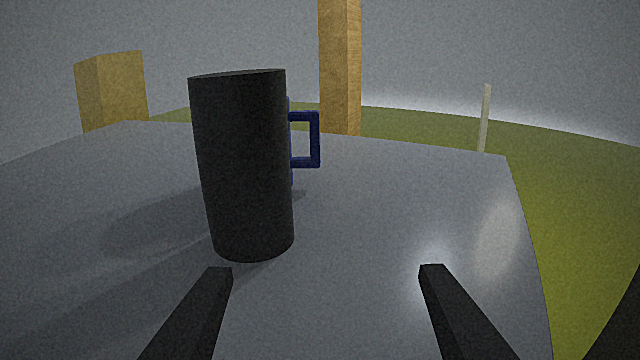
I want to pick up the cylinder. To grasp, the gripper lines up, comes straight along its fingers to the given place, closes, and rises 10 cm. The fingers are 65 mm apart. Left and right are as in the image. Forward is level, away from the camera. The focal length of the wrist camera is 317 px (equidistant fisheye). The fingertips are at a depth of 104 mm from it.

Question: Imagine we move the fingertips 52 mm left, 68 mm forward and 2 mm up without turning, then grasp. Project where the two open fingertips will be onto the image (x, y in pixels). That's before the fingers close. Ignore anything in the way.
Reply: (174, 190) and (285, 188)

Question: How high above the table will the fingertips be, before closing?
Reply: 55 mm

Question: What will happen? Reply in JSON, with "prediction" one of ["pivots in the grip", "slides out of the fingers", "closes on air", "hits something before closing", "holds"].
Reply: {"prediction": "closes on air"}

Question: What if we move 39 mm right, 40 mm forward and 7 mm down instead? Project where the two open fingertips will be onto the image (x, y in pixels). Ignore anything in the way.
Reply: (338, 229) and (470, 224)

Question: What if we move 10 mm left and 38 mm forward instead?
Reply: (230, 219) and (374, 218)
